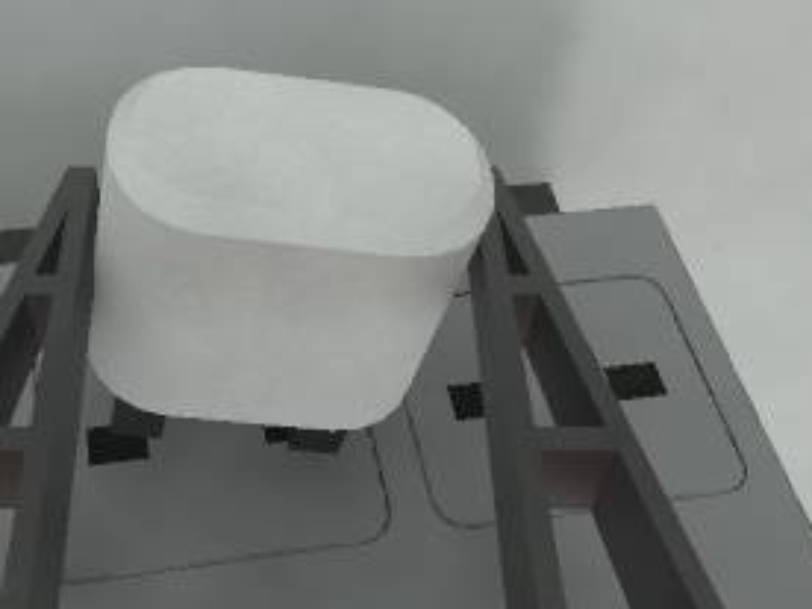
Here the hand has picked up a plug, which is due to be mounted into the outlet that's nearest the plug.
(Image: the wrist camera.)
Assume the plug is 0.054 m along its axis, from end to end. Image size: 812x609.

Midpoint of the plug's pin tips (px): [224, 431]
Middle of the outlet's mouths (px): [205, 432]
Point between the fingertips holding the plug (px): [282, 189]
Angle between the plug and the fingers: 91.6 deg
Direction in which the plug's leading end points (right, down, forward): [-0.18, 0.69, 0.71]
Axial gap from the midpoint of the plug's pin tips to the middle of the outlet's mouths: 1.6 mm
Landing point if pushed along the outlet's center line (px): [224, 437]
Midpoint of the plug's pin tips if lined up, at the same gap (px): [206, 426]
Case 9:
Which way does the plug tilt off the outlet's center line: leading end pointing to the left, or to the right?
Left
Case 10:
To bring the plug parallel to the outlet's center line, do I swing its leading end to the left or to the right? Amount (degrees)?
Right, 6.0 deg
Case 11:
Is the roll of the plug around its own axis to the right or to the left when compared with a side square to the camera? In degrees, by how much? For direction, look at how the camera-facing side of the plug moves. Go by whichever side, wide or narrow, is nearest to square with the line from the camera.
Right, 12.8 deg
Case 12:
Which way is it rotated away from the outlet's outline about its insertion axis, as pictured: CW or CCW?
CW
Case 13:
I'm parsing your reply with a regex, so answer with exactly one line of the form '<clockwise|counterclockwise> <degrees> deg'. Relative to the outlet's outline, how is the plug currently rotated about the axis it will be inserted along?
clockwise 9.8 deg
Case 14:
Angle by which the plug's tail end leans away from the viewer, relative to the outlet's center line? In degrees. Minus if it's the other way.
+1.1
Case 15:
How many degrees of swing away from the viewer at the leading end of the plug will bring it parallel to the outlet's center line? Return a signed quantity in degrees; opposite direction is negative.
+1.1
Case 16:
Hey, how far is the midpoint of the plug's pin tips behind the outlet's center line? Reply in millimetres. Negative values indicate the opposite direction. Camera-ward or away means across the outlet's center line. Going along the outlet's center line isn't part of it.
-0.6
